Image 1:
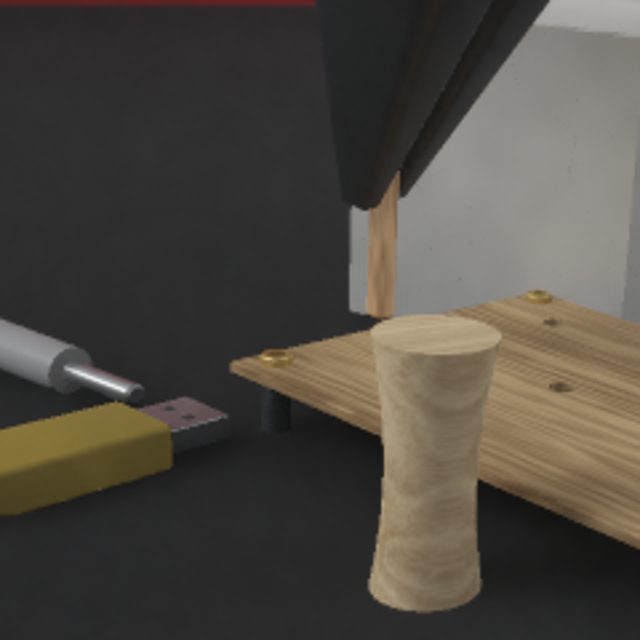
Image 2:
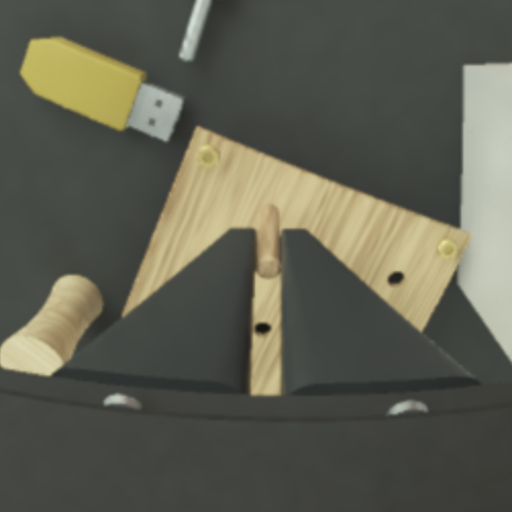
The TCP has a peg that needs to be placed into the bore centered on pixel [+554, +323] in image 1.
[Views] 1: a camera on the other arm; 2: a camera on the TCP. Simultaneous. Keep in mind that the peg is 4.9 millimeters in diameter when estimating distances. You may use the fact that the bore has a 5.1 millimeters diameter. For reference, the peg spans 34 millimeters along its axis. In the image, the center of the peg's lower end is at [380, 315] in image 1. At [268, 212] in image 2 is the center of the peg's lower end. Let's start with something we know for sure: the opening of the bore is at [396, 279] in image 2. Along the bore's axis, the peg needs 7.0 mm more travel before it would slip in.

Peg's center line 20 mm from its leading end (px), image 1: [383, 210]
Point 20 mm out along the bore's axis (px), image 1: [561, 230]
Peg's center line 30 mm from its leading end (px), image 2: [268, 261]
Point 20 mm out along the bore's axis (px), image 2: [412, 314]
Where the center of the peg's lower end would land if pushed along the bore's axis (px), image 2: [269, 203]
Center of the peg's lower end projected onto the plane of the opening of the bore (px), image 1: [379, 350]
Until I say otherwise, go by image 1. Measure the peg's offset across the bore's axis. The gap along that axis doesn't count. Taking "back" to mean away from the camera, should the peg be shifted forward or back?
back
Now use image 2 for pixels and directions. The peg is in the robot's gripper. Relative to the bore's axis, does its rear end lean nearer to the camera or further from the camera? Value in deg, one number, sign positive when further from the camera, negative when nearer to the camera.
0
